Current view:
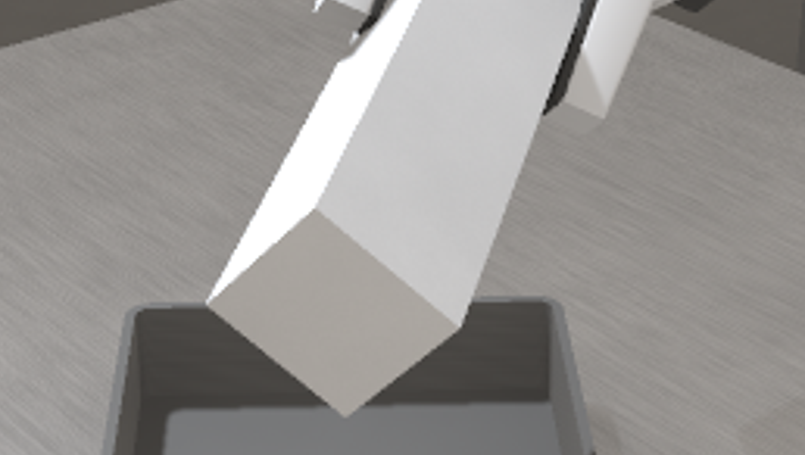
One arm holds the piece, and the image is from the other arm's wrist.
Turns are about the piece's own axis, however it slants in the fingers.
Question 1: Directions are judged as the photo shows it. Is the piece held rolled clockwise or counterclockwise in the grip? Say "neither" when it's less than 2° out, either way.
clockwise
